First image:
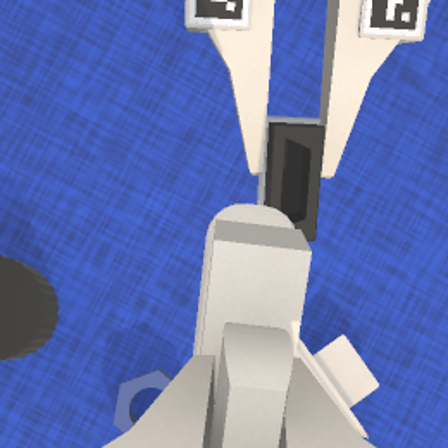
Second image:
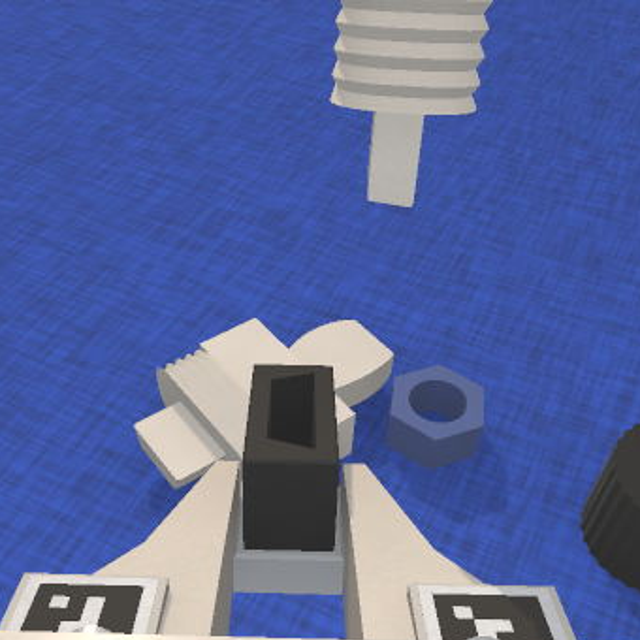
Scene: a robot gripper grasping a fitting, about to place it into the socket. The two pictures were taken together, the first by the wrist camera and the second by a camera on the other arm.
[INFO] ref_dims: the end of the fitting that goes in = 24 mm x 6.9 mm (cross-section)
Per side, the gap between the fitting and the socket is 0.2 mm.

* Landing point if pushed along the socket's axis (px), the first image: (235, 271)
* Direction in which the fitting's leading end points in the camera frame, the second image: [-0.04, 0.85, 0.52]
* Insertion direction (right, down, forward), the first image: [-0.05, -0.30, 0.95]
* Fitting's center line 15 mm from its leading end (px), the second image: (398, 89)
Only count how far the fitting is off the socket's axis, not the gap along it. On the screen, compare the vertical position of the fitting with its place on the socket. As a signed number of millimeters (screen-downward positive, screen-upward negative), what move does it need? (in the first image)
-24.3 mm
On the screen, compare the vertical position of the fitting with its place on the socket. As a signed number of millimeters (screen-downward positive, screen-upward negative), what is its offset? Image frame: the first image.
+24.3 mm
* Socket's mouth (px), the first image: (295, 184)
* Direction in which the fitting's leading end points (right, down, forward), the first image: [-0.02, -0.32, 0.95]
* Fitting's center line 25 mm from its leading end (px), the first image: (242, 330)
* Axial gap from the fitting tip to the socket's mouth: 27.7 mm
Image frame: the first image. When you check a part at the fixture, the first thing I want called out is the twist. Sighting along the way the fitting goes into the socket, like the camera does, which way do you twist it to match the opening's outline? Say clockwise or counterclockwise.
counterclockwise
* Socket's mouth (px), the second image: (292, 407)
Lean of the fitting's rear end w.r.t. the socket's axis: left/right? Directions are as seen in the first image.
Left
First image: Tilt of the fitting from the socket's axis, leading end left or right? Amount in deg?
Right, 2°
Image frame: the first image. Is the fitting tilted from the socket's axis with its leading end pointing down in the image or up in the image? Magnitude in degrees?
Up, 1°
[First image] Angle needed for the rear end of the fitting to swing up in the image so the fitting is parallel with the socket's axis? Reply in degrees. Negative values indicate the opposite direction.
1
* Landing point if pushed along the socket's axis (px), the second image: (375, 342)
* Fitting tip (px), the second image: (388, 188)
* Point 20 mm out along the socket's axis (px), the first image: (304, 193)
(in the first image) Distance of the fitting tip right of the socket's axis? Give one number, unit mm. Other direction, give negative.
-16.3
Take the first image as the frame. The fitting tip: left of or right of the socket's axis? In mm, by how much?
Left, 16.3 mm
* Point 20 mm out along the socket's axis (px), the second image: (295, 286)
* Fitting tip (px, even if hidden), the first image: (240, 297)
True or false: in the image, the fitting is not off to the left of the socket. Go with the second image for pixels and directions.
True
